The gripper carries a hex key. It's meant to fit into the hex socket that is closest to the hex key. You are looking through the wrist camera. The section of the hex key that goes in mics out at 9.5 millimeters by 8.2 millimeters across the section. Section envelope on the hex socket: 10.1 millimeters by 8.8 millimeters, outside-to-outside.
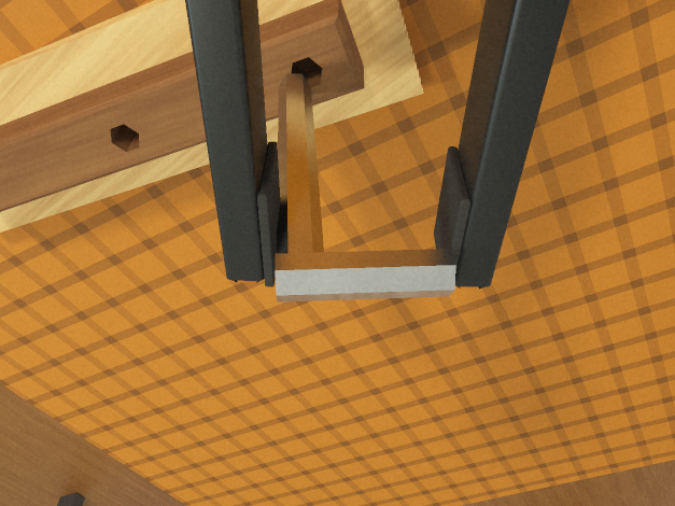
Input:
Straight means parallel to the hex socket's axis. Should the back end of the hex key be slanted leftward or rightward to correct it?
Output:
It should be slanted leftward.

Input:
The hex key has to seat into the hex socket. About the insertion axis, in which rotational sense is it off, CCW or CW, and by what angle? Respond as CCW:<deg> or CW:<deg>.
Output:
CW:21

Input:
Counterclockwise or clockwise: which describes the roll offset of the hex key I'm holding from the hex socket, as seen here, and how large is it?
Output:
Clockwise, 21°.

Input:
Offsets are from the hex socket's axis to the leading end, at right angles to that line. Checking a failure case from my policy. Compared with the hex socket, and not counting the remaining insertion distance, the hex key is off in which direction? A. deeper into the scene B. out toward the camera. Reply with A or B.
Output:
A

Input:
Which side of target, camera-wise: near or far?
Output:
Far.

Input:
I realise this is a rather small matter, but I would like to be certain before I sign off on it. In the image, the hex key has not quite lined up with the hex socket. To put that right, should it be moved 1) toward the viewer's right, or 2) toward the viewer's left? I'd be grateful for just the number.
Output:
1

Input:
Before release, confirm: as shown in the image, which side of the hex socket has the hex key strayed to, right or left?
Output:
Left

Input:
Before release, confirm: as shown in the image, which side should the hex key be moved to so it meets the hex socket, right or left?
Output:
Right
